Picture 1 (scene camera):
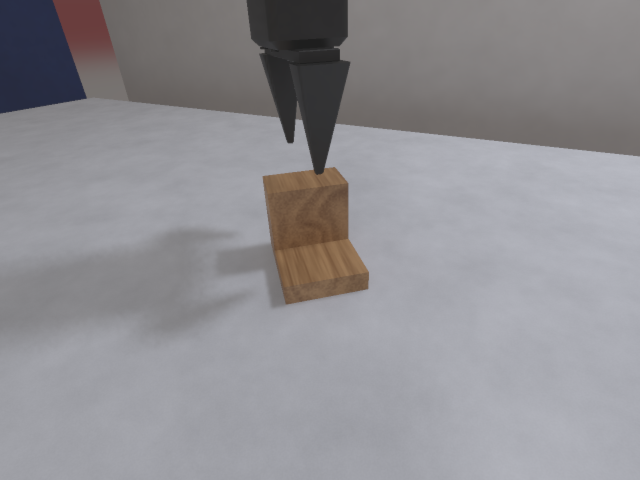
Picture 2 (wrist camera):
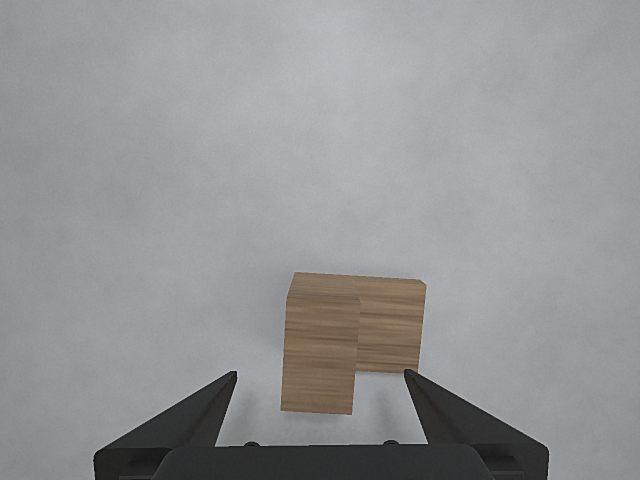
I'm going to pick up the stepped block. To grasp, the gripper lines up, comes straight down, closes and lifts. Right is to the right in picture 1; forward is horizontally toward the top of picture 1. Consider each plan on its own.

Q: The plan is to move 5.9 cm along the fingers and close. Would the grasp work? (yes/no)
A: yes

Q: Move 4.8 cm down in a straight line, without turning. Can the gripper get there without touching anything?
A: Yes.

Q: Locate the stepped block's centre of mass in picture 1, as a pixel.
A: (309, 227)

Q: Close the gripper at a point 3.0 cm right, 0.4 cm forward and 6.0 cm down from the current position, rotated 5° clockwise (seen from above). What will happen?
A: It's held firmly, and lifts cleanly.

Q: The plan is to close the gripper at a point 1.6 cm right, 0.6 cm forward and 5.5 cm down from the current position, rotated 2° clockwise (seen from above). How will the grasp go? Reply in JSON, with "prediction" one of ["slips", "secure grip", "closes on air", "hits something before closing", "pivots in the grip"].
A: {"prediction": "secure grip"}

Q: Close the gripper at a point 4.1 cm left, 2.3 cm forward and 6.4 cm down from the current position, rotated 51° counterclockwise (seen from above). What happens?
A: A finger hits the stepped block on the way in.

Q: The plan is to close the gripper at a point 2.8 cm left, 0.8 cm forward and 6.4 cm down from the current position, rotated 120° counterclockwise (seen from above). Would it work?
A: No

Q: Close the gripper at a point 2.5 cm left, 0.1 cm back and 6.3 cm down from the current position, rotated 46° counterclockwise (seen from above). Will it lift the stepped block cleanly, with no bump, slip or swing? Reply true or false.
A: false

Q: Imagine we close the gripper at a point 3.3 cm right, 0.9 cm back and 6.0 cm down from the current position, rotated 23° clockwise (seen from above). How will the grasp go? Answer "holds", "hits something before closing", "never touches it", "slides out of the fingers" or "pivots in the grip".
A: slides out of the fingers

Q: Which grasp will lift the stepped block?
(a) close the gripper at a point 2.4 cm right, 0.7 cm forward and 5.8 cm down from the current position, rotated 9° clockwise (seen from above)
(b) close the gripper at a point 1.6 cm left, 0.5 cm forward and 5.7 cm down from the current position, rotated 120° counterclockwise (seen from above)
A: (a)
